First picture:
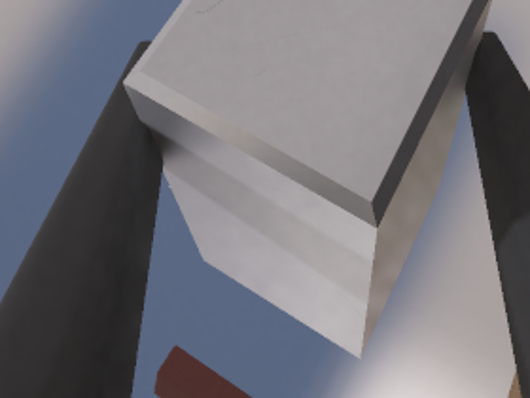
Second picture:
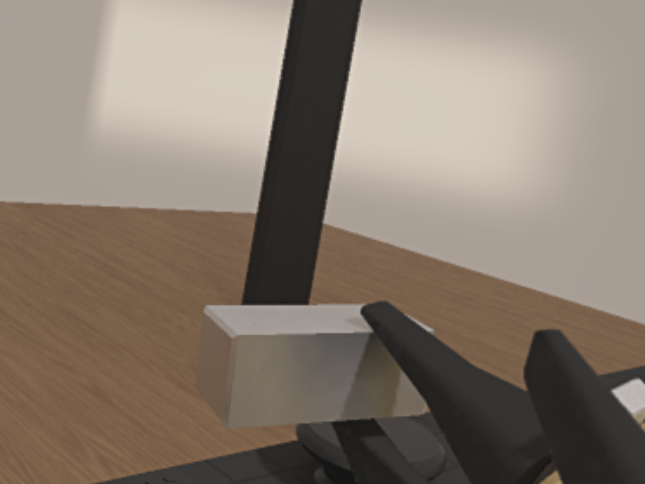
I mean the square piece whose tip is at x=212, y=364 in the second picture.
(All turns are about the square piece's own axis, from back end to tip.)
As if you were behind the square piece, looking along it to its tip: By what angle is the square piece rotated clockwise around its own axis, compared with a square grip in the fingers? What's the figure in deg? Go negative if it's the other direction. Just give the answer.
30.7
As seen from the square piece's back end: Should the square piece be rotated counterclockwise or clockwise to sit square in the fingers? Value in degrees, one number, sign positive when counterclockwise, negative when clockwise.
30.7
